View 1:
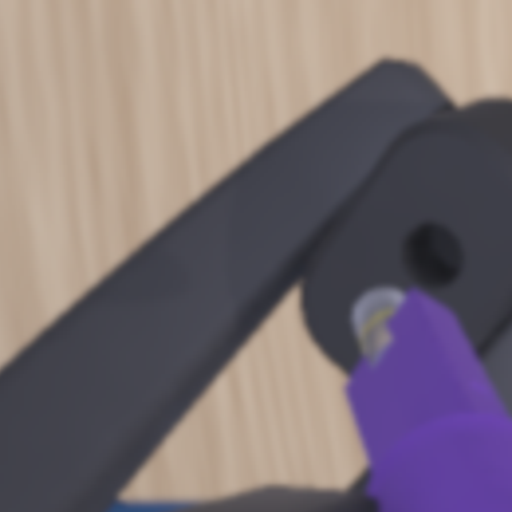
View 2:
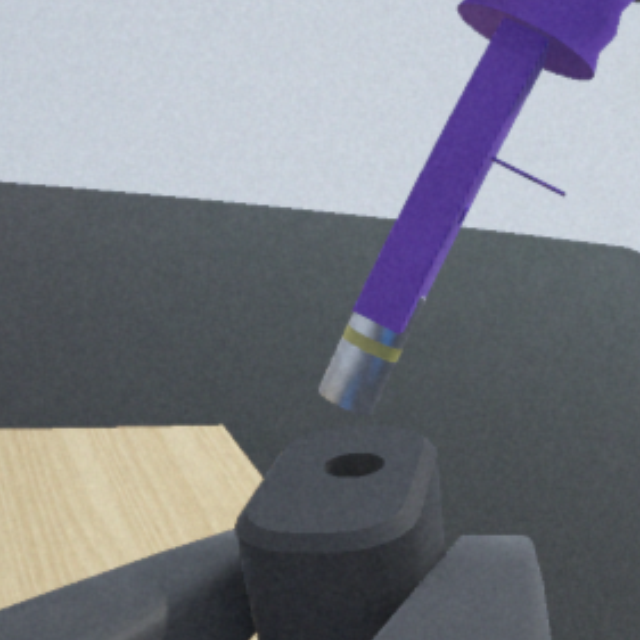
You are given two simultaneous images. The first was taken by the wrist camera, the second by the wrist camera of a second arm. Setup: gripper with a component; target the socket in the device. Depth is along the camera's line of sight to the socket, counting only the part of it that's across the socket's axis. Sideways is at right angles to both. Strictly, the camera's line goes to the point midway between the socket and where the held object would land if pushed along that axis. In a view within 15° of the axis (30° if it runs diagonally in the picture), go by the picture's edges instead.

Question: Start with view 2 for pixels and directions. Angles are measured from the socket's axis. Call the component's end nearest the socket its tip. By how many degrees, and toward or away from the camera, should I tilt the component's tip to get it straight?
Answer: 6 degrees, away from the camera.

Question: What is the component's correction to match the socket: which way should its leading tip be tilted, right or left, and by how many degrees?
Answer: Right, 30 degrees

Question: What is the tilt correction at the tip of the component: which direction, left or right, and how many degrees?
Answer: Right, 30°

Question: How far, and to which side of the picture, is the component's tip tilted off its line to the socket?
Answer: 30° to the left

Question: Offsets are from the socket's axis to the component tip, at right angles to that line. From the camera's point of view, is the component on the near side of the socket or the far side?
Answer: The near side.

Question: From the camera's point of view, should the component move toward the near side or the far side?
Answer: Toward the far side.

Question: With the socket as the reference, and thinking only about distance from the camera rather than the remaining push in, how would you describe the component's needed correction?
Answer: Further from the camera
